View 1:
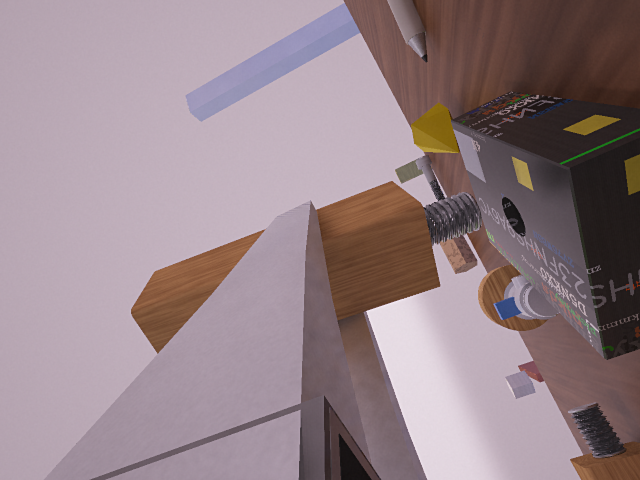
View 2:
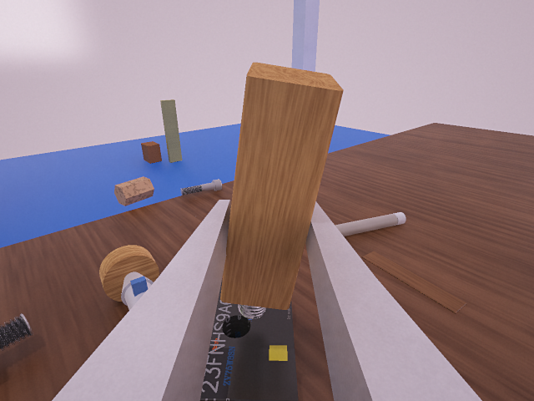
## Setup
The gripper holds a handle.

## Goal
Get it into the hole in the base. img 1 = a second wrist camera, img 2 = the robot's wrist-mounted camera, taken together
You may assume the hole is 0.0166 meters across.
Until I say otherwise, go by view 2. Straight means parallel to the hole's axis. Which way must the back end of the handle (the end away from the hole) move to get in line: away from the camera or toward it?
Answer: Away from the camera
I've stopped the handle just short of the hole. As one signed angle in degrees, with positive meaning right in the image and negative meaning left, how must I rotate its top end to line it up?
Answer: -7.4°
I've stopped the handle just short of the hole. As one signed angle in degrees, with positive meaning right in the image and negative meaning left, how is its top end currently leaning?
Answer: 7.4°
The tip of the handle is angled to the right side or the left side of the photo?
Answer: It is angled to the left side.
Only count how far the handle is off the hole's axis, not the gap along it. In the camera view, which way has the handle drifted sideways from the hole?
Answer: To the right
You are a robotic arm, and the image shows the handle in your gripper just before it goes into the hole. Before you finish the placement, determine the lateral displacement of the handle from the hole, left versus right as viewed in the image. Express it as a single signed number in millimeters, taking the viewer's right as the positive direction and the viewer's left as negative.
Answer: +9.2 mm
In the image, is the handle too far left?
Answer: No
